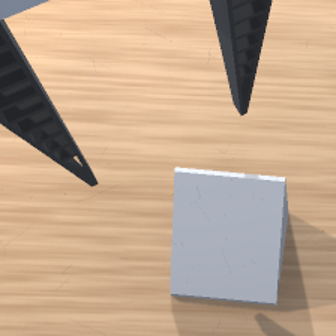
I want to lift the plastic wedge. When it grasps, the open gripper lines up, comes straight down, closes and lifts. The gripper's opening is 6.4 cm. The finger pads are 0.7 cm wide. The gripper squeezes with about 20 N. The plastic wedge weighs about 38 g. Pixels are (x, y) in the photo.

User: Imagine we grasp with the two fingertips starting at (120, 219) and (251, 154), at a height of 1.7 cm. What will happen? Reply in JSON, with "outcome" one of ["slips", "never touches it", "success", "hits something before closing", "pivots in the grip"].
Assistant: {"outcome": "slips"}
